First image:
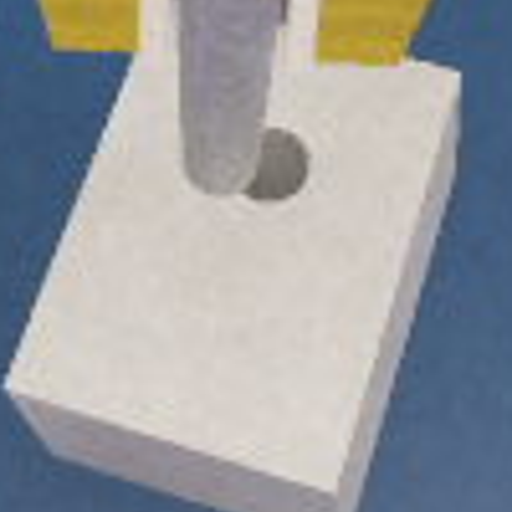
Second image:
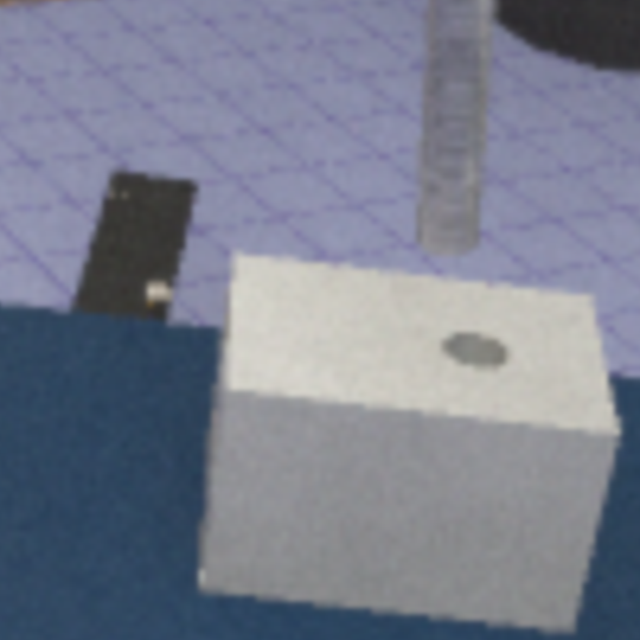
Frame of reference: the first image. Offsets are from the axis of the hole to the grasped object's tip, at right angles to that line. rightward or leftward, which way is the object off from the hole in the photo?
leftward
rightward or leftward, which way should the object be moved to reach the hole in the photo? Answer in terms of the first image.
rightward
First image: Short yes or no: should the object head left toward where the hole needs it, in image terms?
No
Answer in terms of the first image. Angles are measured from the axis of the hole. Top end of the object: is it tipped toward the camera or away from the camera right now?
toward
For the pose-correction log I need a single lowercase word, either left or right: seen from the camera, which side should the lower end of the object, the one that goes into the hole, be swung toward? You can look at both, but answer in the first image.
right
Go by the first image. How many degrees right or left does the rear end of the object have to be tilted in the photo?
4.1° left.
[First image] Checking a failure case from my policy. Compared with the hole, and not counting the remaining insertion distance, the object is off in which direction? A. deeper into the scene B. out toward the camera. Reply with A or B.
B
